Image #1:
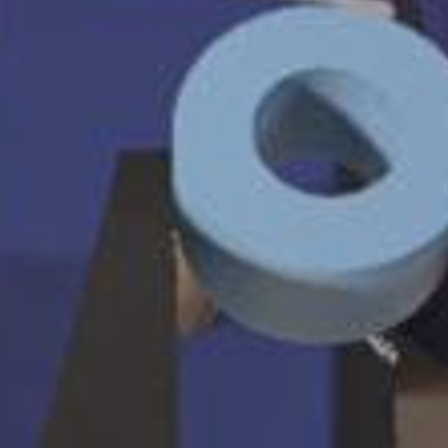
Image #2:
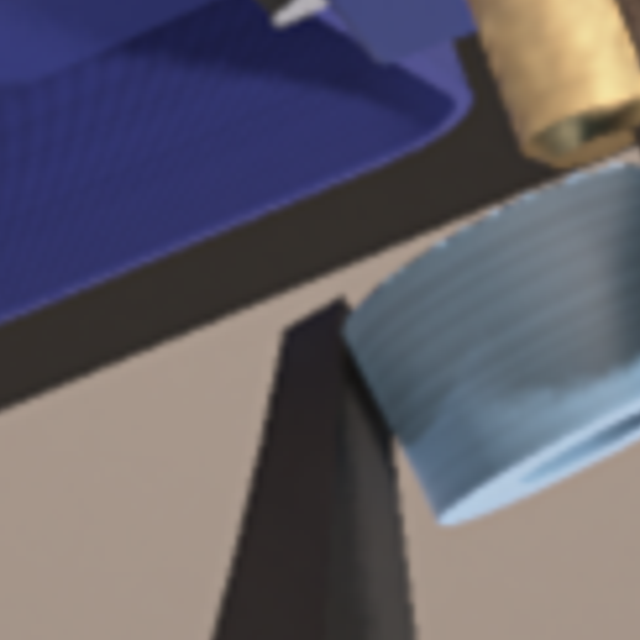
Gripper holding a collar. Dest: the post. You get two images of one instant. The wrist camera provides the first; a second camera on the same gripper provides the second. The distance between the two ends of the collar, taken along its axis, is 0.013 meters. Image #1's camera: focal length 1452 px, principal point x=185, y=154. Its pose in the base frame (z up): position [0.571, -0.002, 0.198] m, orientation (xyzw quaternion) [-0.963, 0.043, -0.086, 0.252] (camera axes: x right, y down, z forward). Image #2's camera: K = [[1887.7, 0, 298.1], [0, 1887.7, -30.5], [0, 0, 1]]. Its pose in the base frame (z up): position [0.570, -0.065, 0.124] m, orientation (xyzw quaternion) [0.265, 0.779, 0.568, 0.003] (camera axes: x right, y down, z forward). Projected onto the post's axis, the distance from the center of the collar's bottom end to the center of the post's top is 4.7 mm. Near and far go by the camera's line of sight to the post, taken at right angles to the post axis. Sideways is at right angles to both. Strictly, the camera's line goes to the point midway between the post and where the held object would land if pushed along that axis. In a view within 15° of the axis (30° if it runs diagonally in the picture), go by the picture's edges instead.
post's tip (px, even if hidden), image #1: x=207, y=187
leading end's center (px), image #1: x=314, y=216
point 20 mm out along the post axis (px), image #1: x=253, y=49
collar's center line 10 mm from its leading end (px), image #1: x=324, y=150
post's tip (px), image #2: x=597, y=149
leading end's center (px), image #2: x=498, y=251
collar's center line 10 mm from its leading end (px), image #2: x=577, y=400
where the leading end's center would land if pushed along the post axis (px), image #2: x=472, y=180
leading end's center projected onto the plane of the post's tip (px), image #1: x=301, y=243
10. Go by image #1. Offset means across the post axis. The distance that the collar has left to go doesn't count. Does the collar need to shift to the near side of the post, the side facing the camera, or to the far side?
far
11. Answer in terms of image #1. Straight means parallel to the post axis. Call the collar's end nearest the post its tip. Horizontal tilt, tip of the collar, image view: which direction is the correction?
Left
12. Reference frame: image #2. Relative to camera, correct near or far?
Far
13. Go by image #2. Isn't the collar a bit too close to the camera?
Yes
